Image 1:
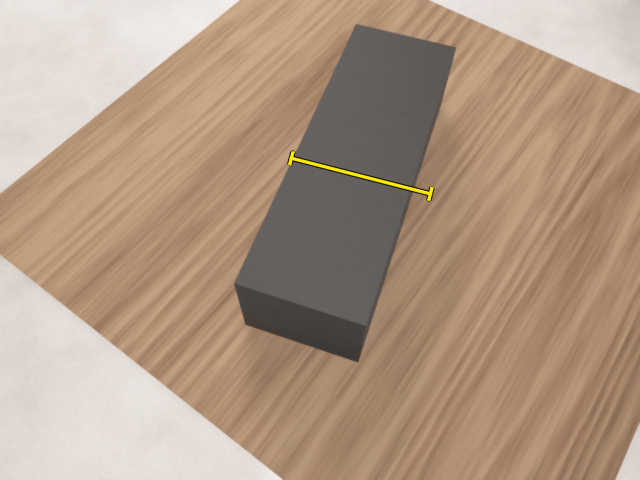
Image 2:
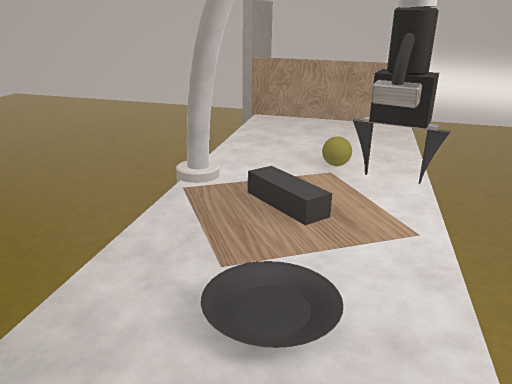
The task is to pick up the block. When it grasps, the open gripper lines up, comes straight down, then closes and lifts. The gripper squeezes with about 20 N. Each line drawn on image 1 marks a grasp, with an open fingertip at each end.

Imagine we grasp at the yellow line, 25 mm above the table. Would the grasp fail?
No.
